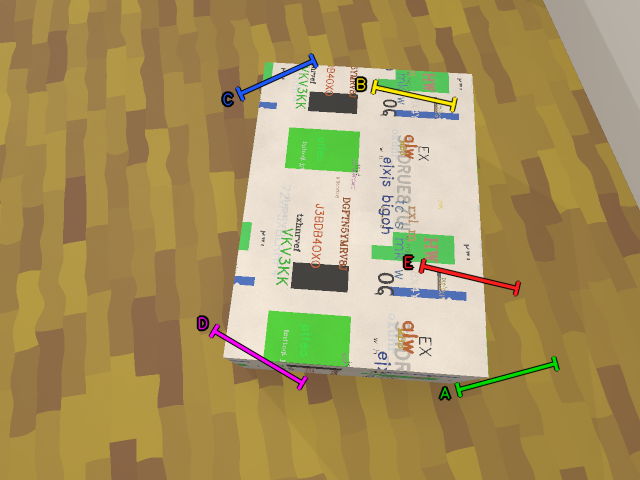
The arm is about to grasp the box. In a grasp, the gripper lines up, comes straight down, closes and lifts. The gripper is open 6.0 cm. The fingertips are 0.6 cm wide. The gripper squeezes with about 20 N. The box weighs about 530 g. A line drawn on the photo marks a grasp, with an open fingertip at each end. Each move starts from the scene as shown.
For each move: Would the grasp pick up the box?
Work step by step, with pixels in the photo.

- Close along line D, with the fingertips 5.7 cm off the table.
Open fingertips: [214, 331] and [302, 383]
Way in: clear.
The fingers overlap it by 1.8 cm from their tips.
They meet a corner or a slope.
That's too steep for friction to hold.
Answer: No

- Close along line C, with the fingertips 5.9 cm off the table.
Open fingertips: [240, 93] and [313, 60]
Way in: clear.
The fingers overlap it by 1.6 cm from their tips.
They meet a corner or a slope.
That's too steep for friction to hold.
Answer: No
